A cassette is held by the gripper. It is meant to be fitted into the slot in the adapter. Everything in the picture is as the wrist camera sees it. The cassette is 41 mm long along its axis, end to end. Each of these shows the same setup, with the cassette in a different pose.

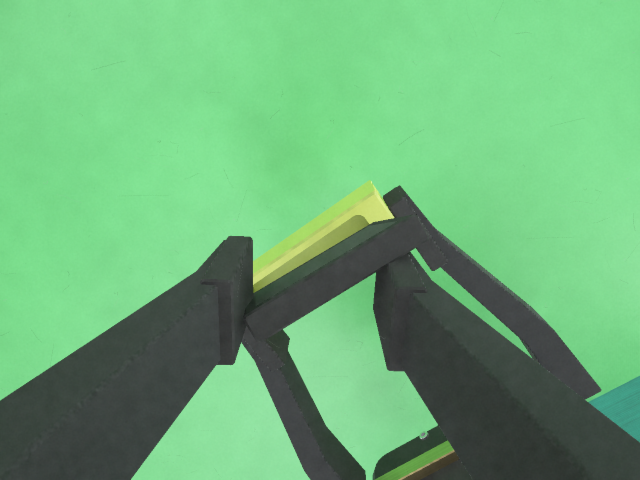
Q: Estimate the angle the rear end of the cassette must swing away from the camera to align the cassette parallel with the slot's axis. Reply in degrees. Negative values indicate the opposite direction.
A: +20
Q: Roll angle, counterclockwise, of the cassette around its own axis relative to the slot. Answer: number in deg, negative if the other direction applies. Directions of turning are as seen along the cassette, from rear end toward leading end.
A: -7
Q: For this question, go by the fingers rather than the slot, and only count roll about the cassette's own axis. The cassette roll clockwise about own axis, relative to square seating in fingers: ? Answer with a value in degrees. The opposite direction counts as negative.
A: -33
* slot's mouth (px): (309, 264)

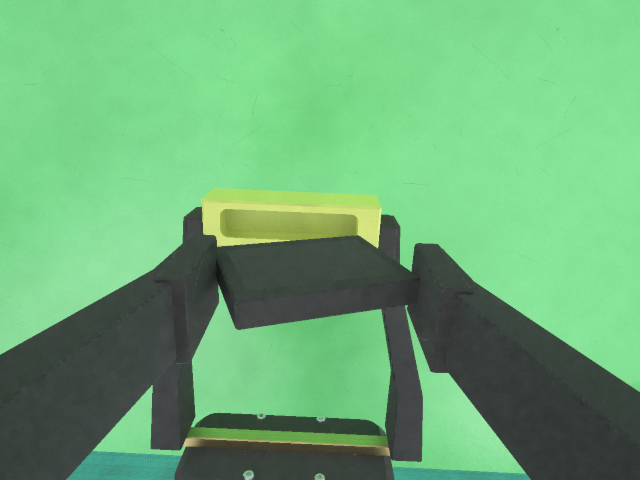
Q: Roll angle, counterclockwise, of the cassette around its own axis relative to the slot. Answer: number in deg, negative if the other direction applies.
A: 0
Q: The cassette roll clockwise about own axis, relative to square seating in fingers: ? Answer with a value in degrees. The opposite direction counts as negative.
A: 0
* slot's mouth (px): (288, 226)

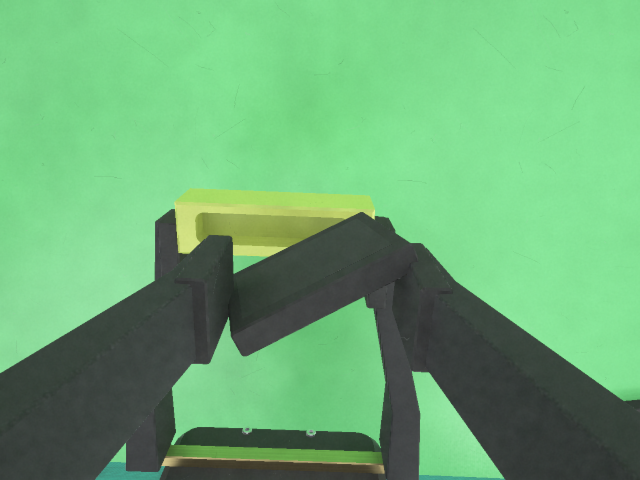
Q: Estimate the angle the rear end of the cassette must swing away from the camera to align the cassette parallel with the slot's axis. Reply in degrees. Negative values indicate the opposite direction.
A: +7
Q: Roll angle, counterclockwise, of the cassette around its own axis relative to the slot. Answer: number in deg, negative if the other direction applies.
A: +25
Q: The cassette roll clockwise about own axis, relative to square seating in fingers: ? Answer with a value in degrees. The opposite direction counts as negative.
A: -26
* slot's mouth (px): (272, 231)

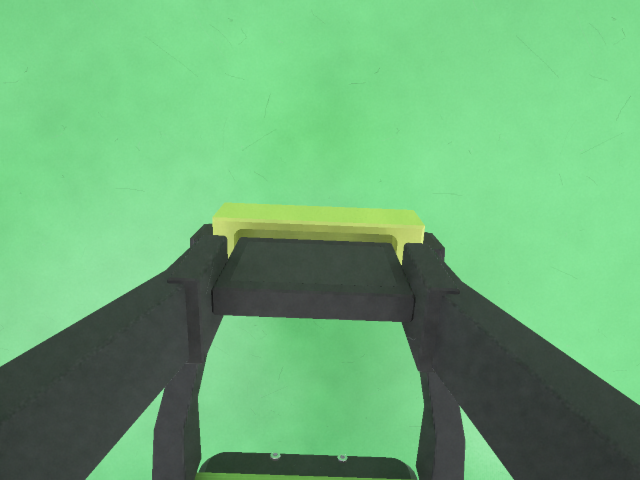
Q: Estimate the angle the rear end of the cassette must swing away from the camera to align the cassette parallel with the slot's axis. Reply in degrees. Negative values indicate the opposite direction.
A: 0
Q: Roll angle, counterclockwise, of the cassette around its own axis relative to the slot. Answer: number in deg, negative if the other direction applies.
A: 0
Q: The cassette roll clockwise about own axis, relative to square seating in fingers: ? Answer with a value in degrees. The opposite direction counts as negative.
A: 0
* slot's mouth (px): (315, 248)
